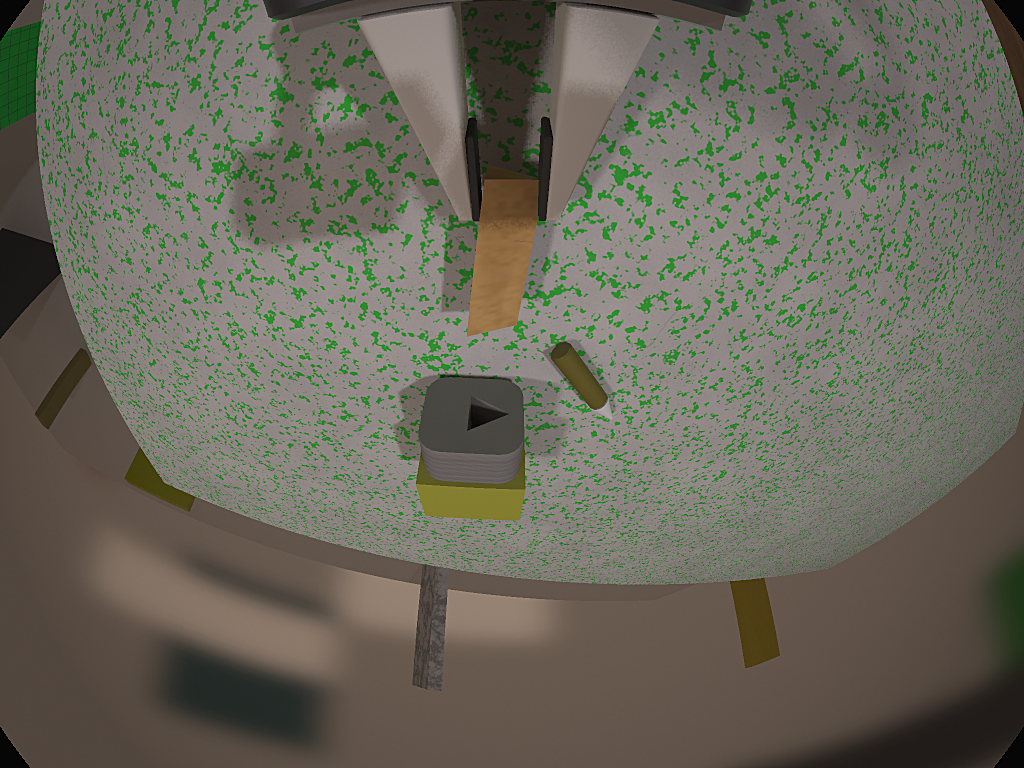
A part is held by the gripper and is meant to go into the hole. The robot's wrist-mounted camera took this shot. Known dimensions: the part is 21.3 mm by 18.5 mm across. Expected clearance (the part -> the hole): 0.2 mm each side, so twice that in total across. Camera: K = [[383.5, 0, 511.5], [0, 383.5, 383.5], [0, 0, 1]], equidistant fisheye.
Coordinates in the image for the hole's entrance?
[482, 412]

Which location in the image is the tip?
[484, 321]

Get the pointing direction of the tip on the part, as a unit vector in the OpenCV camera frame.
[-0.15, 0.71, 0.69]

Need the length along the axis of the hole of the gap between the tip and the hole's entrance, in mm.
48.6

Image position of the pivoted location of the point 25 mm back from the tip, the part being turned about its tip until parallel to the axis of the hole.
[486, 264]

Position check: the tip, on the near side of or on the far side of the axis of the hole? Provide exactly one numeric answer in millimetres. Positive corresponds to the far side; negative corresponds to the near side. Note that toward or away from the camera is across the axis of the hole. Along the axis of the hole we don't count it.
5.1

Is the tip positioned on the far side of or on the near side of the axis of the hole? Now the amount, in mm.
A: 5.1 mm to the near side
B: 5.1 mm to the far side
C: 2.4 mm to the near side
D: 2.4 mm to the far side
B

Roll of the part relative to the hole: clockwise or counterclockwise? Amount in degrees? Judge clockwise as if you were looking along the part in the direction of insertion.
1° counterclockwise

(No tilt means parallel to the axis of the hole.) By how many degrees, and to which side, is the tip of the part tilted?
5° to the left

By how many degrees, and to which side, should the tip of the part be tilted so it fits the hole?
5° to the right

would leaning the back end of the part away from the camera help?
no

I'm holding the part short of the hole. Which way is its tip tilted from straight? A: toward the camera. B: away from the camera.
A
